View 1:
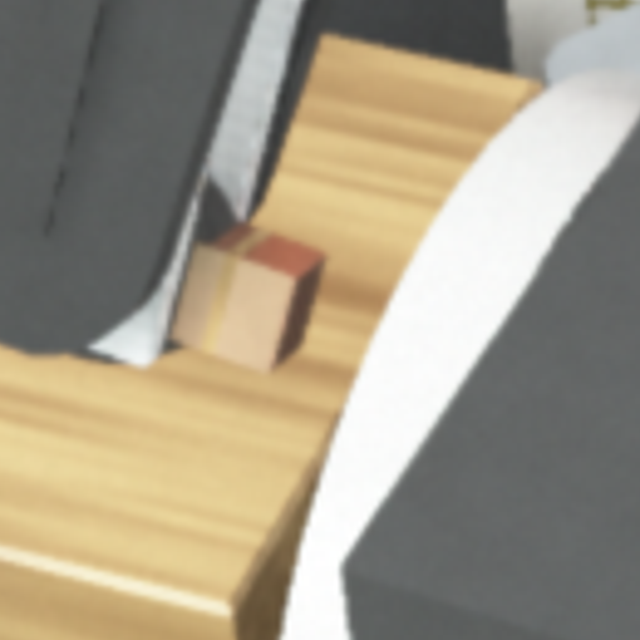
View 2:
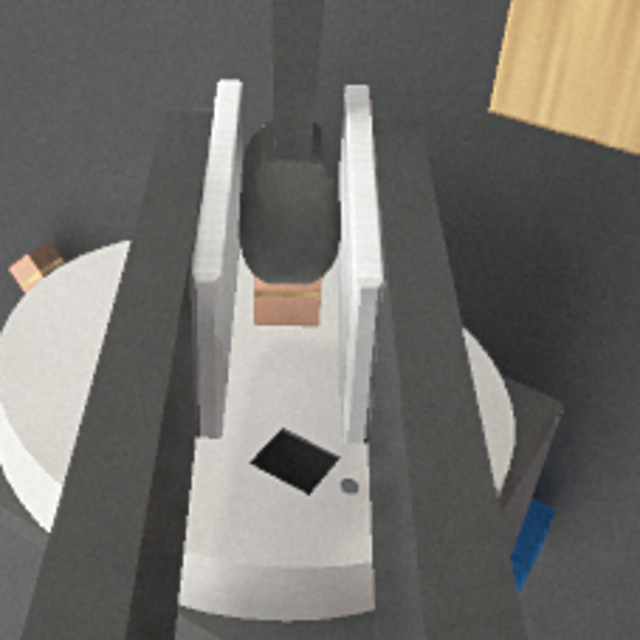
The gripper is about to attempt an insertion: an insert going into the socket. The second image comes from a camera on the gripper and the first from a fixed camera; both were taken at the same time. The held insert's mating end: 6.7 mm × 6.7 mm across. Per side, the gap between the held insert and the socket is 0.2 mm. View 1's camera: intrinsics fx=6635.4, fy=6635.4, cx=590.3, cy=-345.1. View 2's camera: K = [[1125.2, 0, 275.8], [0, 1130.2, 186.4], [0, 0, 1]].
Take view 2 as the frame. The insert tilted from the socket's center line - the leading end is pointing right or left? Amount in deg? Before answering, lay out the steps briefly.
Leading end at x=286, y=305
30 mm back along its center line: x=295, y=48
If it were straight, that would be at x=340, y=37
The difference has a component of 40.8 px left
At about 10.95 px/mm, that's 40.8 / 10.95 = 3.7 mm
Its rear end leans asin(3.7 / 30) = 7° that way, so its leading end points right
Answer: Right, 7°
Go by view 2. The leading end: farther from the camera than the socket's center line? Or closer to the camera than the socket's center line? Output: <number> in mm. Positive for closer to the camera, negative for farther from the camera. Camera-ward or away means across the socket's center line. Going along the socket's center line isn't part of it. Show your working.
View 2: leading end at x=286, y=305, socket at x=295, y=460
View 1: leading end at x=299, y=313, socket at x=561, y=294
Let g be the gap along the axis, d the offset away from view 2's camera, and s the offset to the right in view 2
s ≈ -4.3 mm
In view 2 it looks 15.1 mm out along the axis: 0.76 g + 0.65 d + 0.01 s = 15.1
In view 1 it looks 15.8 mm out along the axis: 0.93 g - 0.16 d - 0.32 s = 15.8
Solving: g = 16.2 mm, d = 4.3 mm
Answer: -4.3
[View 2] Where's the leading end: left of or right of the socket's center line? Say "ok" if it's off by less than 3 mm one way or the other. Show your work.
Leading end at x=286, y=305, socket at x=295, y=460
Gap along the axis ≈ 16.2 mm
Pushed straight in, it lands at x=262, y=425
Its miss has a component of 39.4 px left
Scale that way ≈ 9.12 px/mm
Offset = 39.4 / 9.12 = 4.3 mm
Answer: Left
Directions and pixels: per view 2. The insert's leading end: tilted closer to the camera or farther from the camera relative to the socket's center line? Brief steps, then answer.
If it were straight, the insert would be seen about 57° from end-on
It's seen about 50° from end-on
Its rear end leans 57 - 50 = 7° closer to the camera, so its leading end points farther from the camera
Answer: Farther
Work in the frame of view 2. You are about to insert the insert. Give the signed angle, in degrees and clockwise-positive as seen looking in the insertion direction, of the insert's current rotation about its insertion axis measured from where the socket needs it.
-30°
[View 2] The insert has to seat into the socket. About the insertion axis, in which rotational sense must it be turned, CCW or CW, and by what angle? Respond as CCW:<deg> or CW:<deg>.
CW:30
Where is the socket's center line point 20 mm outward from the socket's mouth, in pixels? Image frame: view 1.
x=284, y=214
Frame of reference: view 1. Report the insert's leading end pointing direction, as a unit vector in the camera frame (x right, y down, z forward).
[0.93, 0.31, -0.22]
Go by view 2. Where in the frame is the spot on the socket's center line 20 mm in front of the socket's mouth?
x=329, y=307
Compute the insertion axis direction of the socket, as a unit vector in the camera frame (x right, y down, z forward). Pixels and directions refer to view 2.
[-0.16, 0.87, 0.46]
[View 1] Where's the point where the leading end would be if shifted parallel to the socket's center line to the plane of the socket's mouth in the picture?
x=525, y=380
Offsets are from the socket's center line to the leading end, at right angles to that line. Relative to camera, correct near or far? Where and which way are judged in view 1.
Far
